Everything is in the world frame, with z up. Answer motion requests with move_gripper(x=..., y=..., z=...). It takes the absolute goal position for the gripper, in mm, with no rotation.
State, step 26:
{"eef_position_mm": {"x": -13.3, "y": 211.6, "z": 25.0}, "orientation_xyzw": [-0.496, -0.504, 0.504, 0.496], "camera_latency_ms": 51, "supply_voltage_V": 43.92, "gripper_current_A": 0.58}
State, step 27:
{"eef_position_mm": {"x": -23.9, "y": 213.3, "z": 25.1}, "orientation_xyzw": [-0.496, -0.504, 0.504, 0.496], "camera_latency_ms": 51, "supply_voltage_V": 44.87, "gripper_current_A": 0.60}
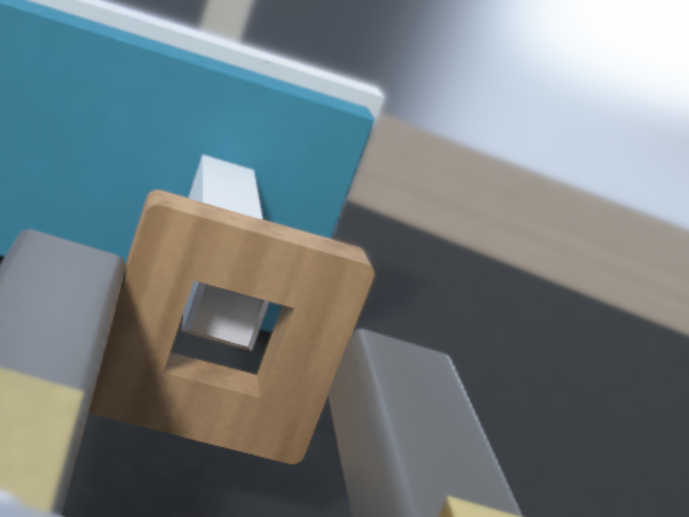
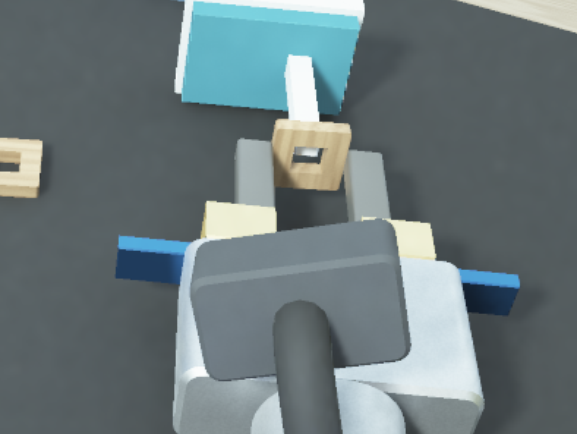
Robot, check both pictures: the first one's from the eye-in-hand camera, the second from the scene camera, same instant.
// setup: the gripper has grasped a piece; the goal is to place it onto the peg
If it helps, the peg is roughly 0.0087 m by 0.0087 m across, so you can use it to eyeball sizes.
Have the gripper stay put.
move_gripper(x=-23.9, y=213.3, z=25.1)
